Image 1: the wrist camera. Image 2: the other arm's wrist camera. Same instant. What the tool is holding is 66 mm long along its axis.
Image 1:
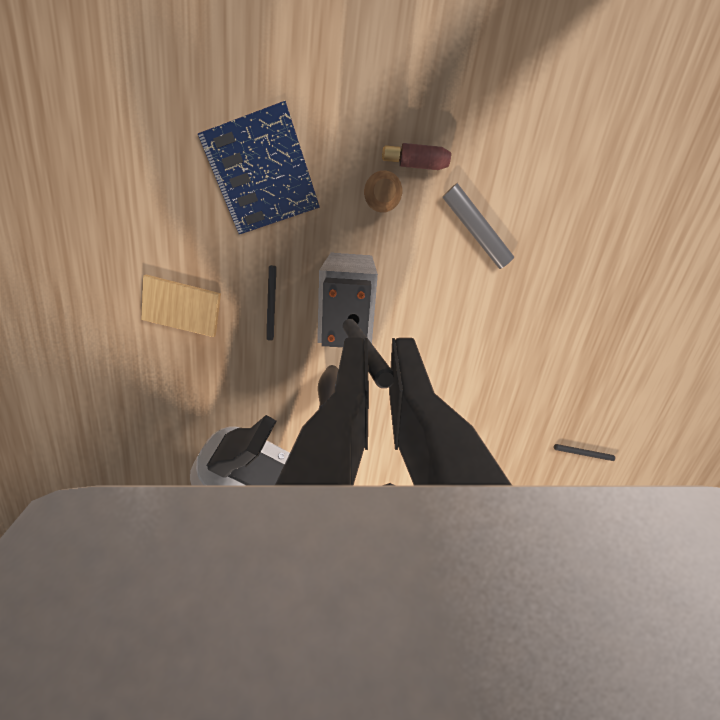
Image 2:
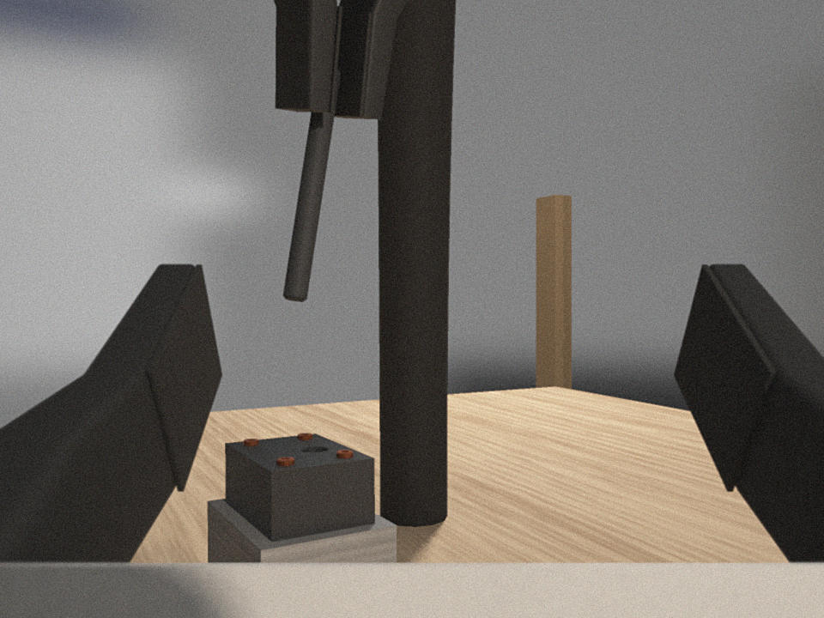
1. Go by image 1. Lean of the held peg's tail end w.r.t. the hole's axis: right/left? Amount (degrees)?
Right, 10.9°
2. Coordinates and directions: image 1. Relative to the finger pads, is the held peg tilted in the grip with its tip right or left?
Left
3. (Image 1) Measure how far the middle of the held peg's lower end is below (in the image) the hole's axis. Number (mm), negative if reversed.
-8
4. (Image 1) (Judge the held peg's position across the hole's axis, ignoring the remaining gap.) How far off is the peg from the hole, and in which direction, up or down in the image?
8 mm up
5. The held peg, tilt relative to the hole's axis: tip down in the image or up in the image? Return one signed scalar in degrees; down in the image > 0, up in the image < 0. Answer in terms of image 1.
+2.3
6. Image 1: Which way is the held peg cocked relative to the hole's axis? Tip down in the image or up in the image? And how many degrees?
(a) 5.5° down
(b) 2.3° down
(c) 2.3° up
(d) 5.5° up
b
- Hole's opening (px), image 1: [353, 319]
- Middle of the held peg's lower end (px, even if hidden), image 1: [349, 325]
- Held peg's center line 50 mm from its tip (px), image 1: [373, 362]
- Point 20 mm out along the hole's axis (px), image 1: [352, 330]
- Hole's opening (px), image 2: [314, 449]
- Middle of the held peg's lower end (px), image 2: [294, 300]
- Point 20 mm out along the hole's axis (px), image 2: [313, 372]
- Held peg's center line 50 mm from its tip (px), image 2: [321, 122]
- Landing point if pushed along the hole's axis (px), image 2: [295, 444]
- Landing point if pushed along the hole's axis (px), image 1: [350, 305]
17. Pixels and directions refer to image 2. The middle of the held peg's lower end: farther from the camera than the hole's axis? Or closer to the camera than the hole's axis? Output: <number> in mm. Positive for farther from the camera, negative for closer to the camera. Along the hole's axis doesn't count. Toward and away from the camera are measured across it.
+7
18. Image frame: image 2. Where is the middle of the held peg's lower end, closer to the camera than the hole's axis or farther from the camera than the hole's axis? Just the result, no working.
Farther
